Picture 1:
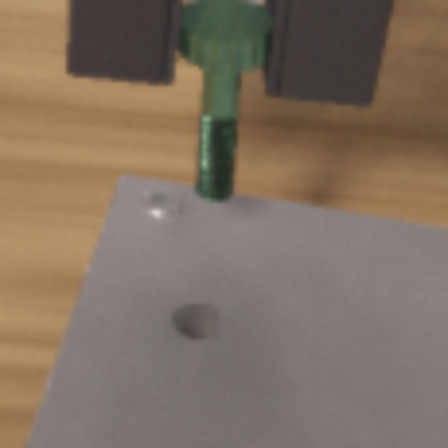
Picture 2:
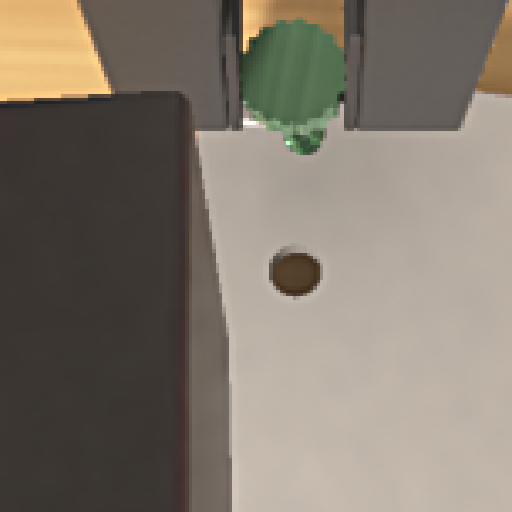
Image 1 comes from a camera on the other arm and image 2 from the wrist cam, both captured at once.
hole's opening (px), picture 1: [199, 321]
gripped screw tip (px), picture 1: [214, 192]
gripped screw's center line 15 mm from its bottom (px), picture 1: [222, 64]
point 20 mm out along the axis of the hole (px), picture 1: [210, 149]
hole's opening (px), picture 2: [295, 270]
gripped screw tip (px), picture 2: [304, 136]
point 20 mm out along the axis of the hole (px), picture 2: [282, 232]
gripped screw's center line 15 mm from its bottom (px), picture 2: [295, 90]
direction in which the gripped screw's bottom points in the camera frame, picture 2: [0.06, 0.16, 0.99]
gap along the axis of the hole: 6 mm
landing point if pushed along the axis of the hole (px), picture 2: [308, 151]
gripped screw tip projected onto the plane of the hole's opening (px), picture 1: [211, 242]
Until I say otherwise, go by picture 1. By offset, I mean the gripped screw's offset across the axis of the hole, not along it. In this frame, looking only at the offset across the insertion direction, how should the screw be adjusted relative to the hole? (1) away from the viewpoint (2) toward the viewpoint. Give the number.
2
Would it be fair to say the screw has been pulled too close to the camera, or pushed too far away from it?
pushed
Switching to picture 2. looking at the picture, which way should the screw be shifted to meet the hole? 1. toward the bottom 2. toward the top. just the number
1
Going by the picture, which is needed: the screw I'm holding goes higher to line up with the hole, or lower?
lower
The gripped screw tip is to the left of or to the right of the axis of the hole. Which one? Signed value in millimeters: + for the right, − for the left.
1
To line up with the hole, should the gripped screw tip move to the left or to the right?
left
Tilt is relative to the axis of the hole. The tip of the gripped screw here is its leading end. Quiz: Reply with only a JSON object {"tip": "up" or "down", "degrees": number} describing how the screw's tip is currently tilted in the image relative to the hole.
{"tip": "down", "degrees": 2}
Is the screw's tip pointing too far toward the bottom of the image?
Yes
